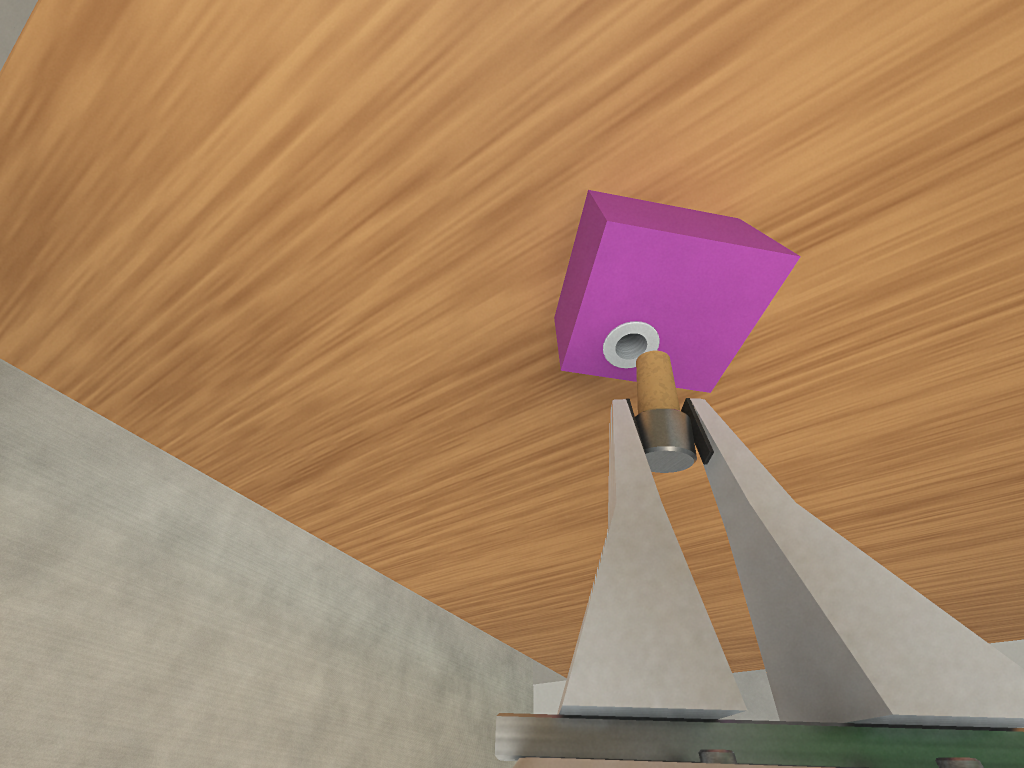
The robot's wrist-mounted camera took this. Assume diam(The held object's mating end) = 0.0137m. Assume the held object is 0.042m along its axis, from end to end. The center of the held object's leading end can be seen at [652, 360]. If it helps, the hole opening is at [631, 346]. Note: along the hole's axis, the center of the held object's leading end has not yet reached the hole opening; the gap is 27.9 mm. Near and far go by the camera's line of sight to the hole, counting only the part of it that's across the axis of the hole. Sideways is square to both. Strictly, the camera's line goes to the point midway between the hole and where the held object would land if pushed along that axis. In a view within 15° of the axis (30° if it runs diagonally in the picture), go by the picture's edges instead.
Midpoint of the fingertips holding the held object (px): [655, 404]
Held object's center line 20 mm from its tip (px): [657, 405]
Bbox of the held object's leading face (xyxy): [636, 350, 670, 370]
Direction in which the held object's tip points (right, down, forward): [0.13, -0.82, 0.57]
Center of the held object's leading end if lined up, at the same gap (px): [646, 384]
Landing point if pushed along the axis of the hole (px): [635, 324]
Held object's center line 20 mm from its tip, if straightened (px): [668, 394]
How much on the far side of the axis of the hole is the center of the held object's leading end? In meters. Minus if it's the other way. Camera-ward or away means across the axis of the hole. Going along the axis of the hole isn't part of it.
-0.0103
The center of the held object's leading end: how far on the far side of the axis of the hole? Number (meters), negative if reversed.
-0.0103
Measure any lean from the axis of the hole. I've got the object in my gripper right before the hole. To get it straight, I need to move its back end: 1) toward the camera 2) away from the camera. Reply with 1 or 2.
1
